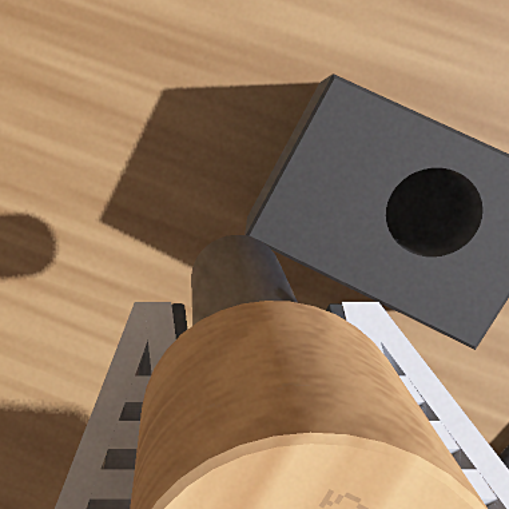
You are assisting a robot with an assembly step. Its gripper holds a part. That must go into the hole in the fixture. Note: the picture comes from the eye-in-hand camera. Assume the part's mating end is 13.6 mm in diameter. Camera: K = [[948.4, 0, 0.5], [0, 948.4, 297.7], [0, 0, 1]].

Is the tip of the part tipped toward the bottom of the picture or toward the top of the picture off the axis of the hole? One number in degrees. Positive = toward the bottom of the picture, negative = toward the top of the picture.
-4

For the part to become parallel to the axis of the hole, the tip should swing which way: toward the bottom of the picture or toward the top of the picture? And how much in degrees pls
4 degrees down

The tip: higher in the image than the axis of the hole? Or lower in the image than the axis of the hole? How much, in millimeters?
9.4 mm lower

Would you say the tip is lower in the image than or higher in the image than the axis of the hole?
Lower
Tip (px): (236, 278)
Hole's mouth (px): (433, 212)
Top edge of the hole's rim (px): (437, 167)
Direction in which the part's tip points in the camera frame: [0.18, -0.25, 0.95]

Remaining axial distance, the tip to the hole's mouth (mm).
Can't tell exactly when looking along the axis: roughly 8 to 26 mm. A look from the side would settle it.
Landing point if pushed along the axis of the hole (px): (238, 263)
